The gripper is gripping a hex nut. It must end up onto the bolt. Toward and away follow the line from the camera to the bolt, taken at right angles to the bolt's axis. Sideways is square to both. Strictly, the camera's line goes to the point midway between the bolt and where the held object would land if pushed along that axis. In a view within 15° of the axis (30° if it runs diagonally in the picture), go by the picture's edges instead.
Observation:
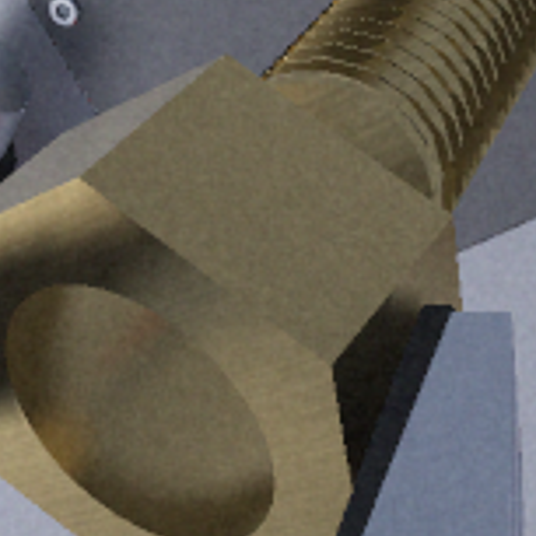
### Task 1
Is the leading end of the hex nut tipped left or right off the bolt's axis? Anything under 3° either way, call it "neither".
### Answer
Right
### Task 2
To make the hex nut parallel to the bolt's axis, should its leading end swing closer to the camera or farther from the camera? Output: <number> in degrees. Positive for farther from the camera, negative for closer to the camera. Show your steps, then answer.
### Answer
Leading end at (264, 281)
10 mm back along its center line: (191, 360)
If it were straight, that would be at (213, 351)
The difference has a component of 23.0 px farther from the camera
At about 11.32 px/mm, that's 23.0 / 11.32 = 2.0 mm
Its rear end leans asin(2.0 / 10) = 12° that way, so its leading end points closer to the camera
So: 12
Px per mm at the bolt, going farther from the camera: 10.7
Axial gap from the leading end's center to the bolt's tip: 13.6 mm
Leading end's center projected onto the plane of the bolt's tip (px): (325, 199)
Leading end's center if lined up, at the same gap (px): (261, 270)
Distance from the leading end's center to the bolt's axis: 0.8 mm
